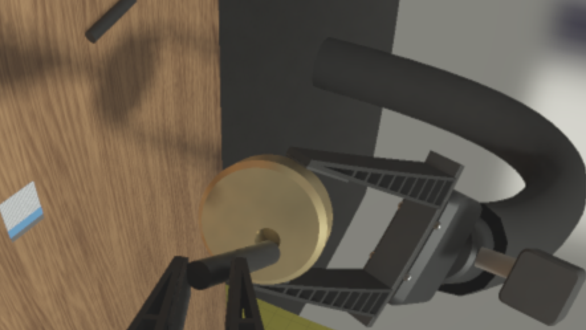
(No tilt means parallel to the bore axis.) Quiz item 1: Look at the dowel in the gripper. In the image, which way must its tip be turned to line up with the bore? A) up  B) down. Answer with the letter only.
A
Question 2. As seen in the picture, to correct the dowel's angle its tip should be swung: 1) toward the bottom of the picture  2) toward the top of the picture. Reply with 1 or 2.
2
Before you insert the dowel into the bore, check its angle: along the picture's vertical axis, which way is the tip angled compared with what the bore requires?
Down
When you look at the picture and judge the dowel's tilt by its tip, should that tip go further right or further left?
The tip should go further left.
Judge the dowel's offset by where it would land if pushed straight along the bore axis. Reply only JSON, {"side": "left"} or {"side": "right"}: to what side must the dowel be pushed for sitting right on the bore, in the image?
{"side": "left"}
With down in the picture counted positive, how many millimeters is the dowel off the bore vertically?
-3.7 mm
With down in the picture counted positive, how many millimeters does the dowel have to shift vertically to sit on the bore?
3.7 mm
